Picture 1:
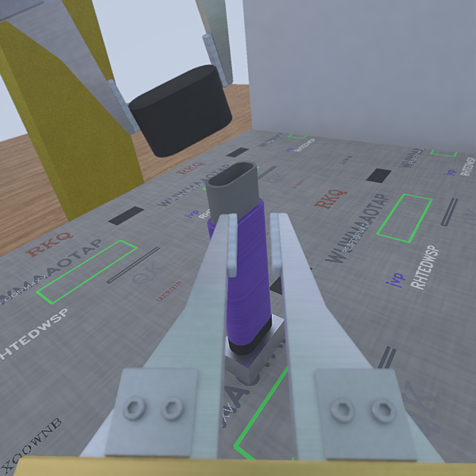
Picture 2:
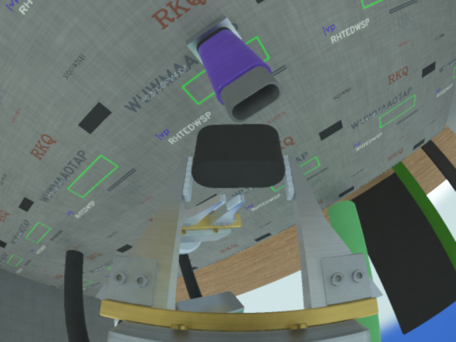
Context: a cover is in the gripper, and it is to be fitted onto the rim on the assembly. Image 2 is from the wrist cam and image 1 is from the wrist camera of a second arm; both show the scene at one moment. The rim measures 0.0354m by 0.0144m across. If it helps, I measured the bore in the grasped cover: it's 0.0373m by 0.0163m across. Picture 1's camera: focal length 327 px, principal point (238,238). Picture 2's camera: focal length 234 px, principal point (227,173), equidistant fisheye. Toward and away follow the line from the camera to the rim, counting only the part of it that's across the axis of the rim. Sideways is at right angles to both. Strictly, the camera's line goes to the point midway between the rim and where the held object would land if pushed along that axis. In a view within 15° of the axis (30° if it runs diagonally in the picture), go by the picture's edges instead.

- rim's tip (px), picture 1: (231,173)
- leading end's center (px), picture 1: (193,134)
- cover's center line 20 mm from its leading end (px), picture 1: (174,92)
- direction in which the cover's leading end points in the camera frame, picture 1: [0.31, 0.68, 0.66]
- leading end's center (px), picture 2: (238,138)
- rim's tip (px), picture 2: (256,102)
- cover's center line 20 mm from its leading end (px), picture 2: (238,170)
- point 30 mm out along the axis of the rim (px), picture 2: (275,134)
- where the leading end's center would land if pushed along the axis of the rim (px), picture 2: (226,111)
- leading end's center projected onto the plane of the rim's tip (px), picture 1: (202,184)
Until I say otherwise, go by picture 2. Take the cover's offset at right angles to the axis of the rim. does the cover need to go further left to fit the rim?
no
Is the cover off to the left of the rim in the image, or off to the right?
It's off to the left.
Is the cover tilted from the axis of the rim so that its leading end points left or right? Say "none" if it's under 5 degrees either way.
right
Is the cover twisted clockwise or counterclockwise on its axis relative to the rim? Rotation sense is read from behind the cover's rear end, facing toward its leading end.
clockwise
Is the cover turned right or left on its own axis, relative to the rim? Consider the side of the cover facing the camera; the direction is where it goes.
right
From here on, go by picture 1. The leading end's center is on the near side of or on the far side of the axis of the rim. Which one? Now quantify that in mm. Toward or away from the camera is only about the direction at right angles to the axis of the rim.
near side, 8.2 mm
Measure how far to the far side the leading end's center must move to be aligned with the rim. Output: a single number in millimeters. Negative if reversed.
8.2
